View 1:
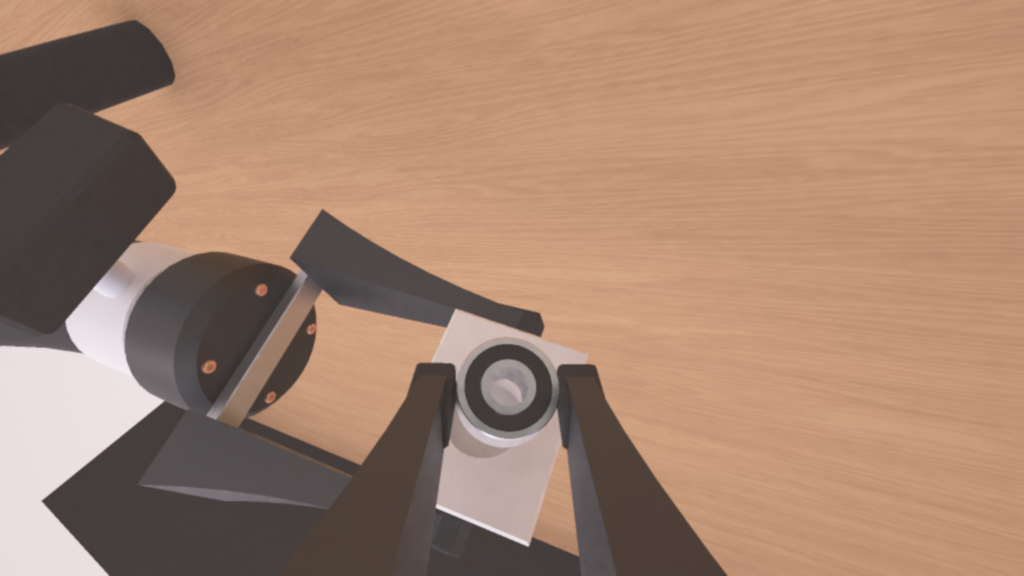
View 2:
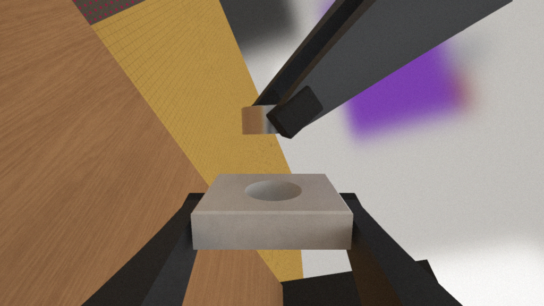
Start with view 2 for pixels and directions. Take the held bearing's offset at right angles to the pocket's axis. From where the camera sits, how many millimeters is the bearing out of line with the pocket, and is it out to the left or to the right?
1.6 mm, to the left
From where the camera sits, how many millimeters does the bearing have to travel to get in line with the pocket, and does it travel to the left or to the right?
1.6 mm, to the right
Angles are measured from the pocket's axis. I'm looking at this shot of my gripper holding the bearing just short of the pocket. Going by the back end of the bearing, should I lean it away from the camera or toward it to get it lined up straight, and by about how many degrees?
Toward the camera, 7°
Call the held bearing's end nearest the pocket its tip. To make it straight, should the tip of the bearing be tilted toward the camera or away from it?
The tip should be tilted 7° away from the camera.
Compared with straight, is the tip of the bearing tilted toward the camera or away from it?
The tip is tilted 7° toward the camera.
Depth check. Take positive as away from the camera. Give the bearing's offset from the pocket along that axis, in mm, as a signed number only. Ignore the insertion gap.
+6.9
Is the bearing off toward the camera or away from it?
away
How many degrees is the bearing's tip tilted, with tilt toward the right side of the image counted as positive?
2°
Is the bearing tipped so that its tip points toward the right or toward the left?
Its tip points toward the right.
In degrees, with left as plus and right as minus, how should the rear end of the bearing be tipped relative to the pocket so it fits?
-2°
